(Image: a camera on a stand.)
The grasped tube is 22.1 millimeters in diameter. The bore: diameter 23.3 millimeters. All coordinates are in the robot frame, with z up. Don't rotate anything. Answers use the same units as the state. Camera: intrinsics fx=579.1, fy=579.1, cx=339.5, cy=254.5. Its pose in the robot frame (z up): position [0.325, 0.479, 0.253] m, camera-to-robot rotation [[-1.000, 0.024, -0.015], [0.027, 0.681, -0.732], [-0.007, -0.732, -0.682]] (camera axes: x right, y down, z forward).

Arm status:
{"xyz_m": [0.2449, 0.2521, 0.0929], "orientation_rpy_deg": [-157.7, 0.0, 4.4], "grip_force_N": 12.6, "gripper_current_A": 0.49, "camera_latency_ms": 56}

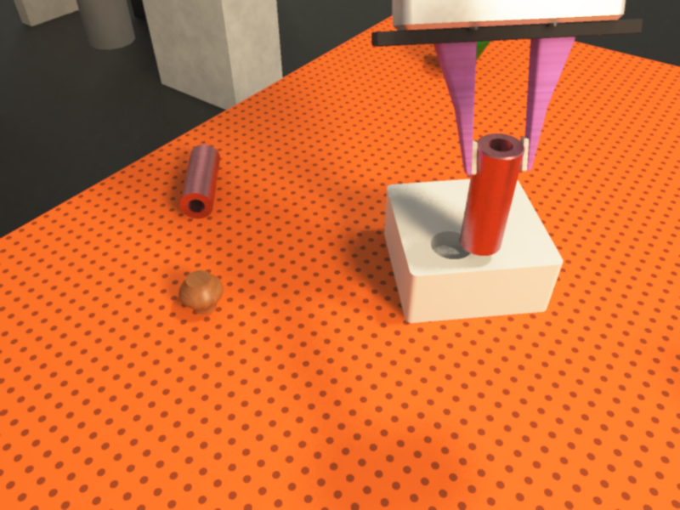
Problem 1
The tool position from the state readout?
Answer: [0.2449, 0.2521, 0.0929]

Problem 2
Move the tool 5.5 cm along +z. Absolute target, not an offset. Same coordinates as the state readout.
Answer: [0.2449, 0.2521, 0.1479]

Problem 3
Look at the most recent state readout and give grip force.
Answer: 12.6 N
